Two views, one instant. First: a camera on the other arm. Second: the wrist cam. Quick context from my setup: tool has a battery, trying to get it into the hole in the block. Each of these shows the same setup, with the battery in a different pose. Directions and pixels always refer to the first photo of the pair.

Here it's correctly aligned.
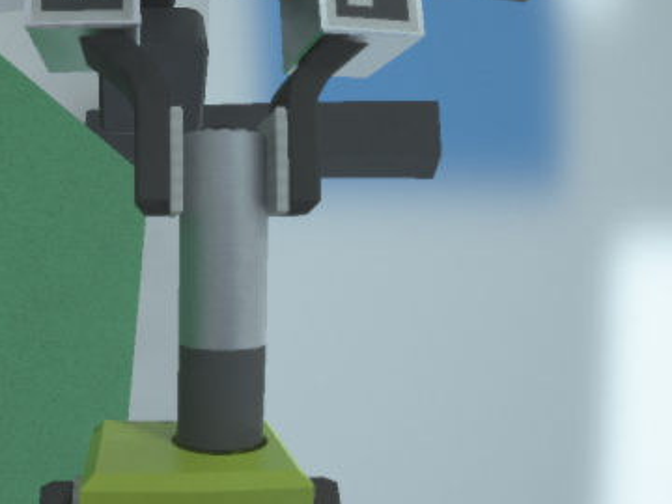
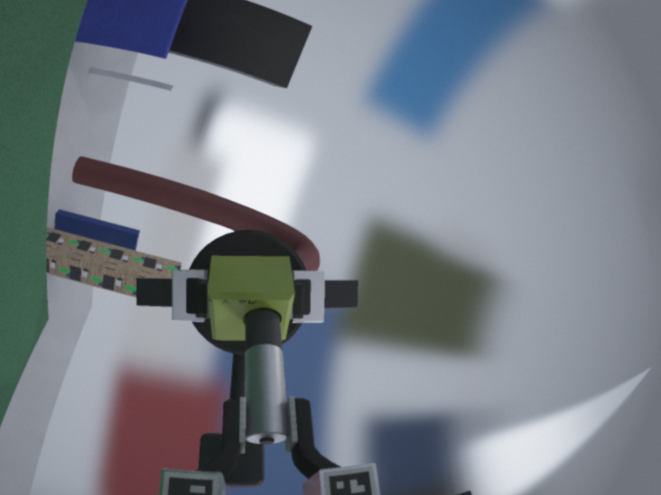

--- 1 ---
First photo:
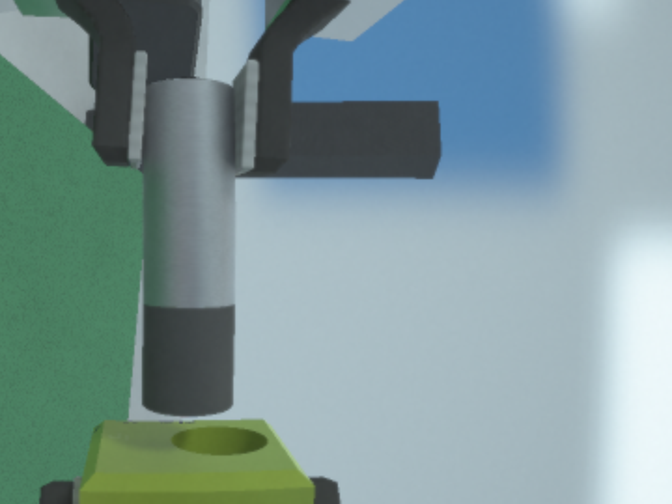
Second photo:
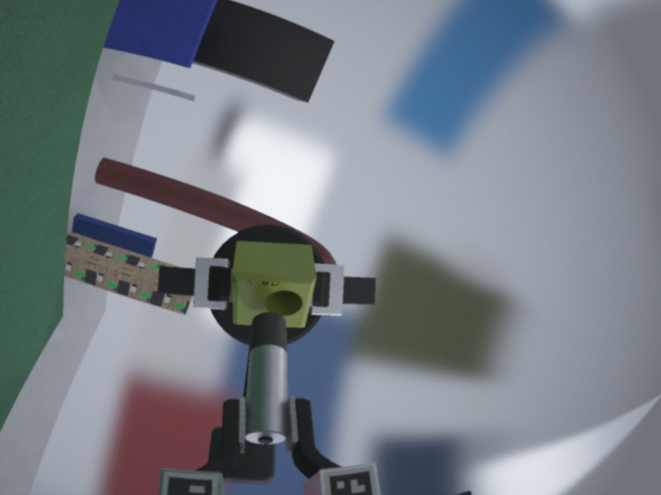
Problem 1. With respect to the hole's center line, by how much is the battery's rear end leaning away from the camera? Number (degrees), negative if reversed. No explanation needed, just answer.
0

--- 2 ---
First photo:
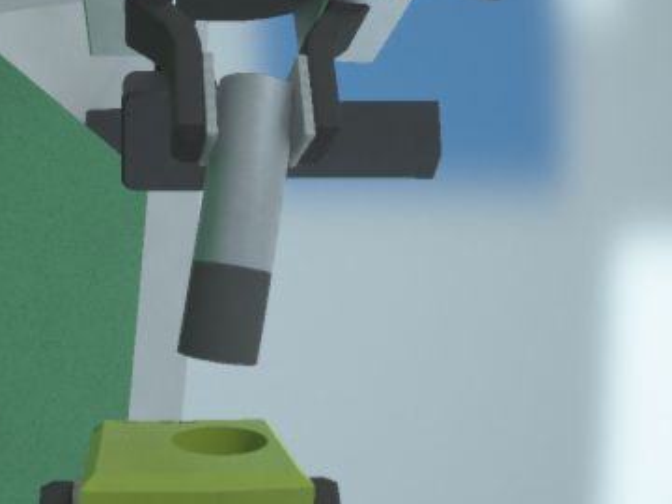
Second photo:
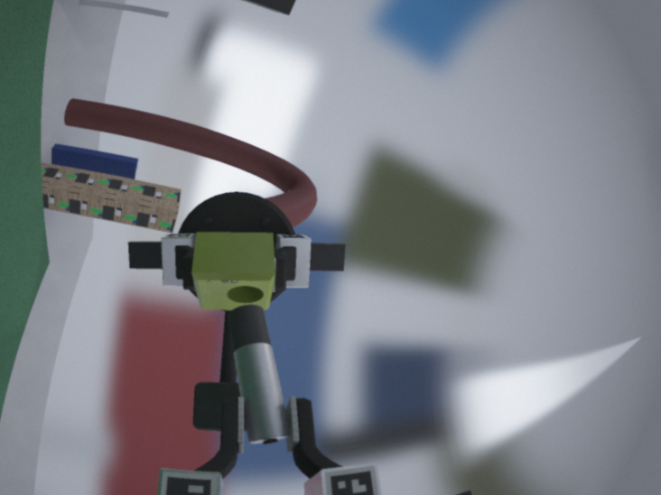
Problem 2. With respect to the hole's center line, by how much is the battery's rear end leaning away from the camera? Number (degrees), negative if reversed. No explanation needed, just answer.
5

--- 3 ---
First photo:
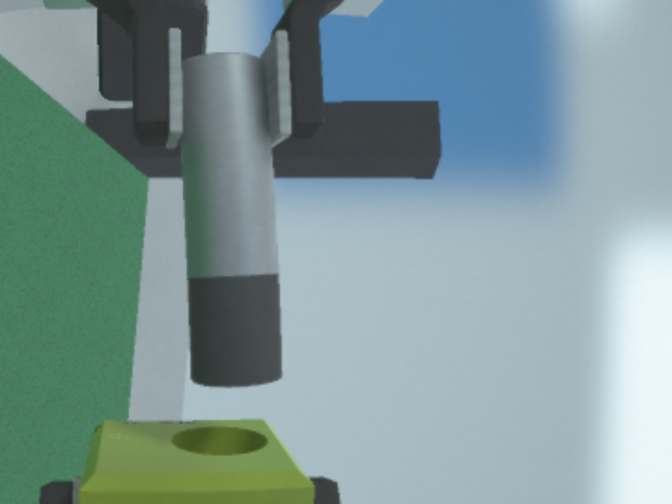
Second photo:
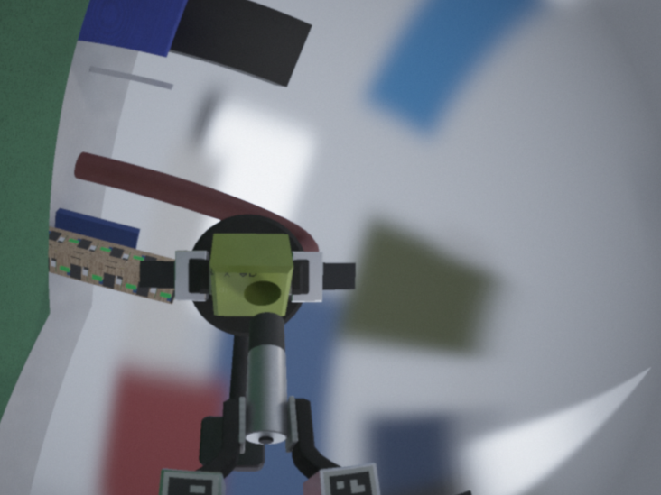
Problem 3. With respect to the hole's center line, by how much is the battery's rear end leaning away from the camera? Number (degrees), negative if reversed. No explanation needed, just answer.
2

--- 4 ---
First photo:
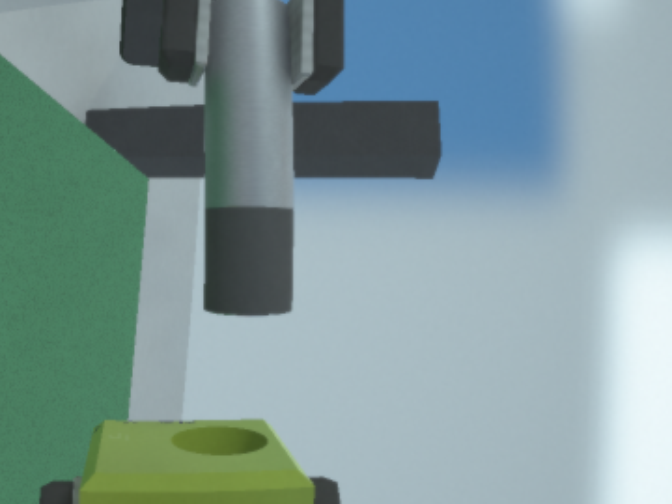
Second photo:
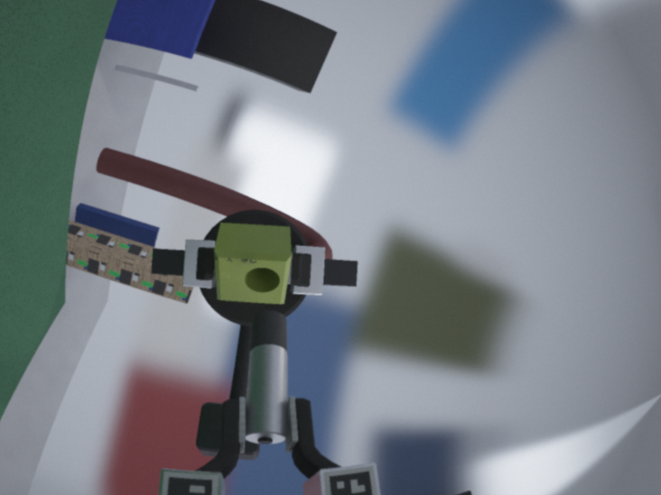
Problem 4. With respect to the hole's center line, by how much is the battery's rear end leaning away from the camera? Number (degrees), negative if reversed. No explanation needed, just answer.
0

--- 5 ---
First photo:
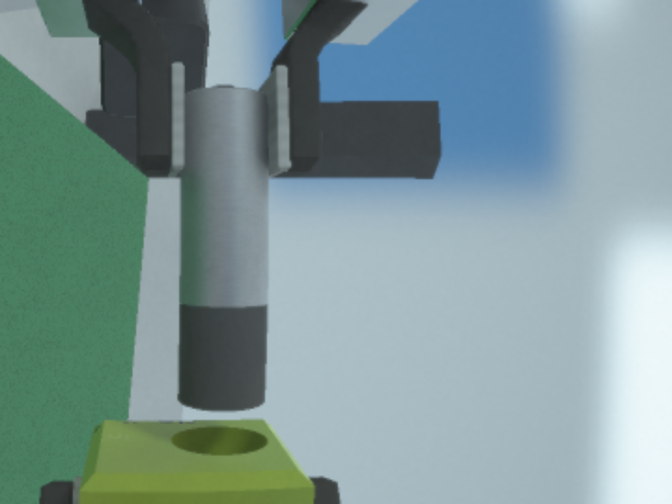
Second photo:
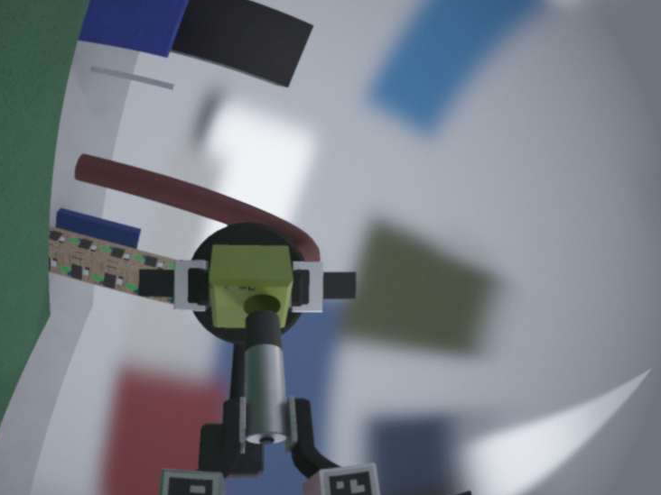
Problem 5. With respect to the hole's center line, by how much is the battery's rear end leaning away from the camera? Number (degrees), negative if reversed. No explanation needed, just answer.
0
